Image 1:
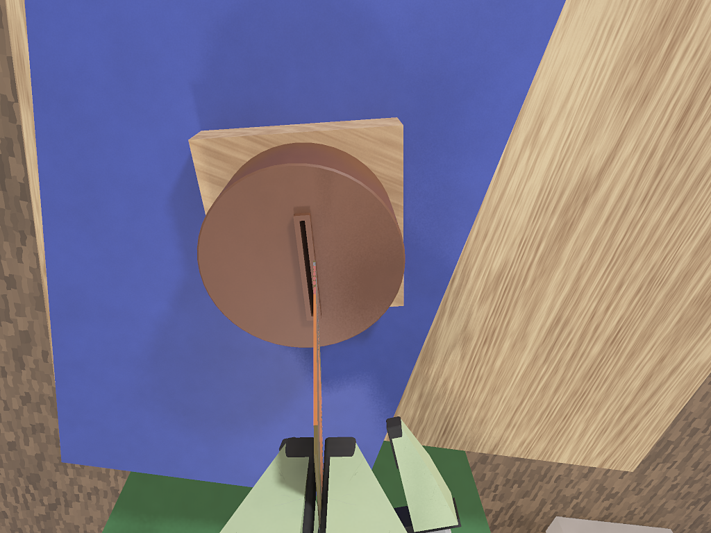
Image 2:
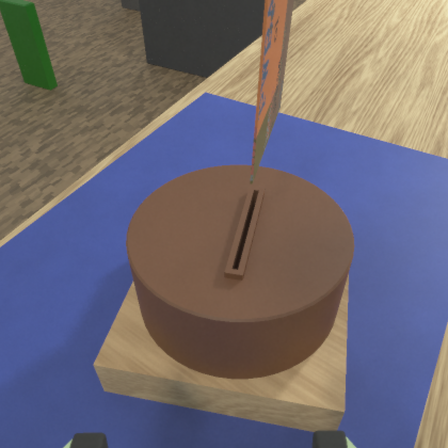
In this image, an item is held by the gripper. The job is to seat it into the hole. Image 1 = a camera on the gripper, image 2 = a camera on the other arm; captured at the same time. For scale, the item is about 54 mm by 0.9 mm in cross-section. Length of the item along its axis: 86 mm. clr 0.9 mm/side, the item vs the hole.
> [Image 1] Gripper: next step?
Tilt the item's tail end 2.7° left and 2.1° toward the camera, pivoting on its leading end. Roll it 3.1° counterclockwise, as seen from its tail end. Move the item 6.0 mm left and 3.1 mm away from the camera. Then push it straight in.
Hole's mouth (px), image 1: (308, 271)
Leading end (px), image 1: (317, 316)
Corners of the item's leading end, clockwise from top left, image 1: (313, 263), (315, 263), (320, 361), (318, 362)
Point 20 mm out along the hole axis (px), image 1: (305, 291)
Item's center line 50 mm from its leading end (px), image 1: (318, 410)
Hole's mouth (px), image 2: (246, 226)
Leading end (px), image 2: (266, 142)
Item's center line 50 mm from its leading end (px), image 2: (281, 6)
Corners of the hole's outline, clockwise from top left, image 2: (253, 189), (258, 190), (237, 269), (231, 268)
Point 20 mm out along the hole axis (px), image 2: (247, 191)
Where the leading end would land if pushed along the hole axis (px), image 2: (261, 225)
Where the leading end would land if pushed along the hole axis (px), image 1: (320, 267)
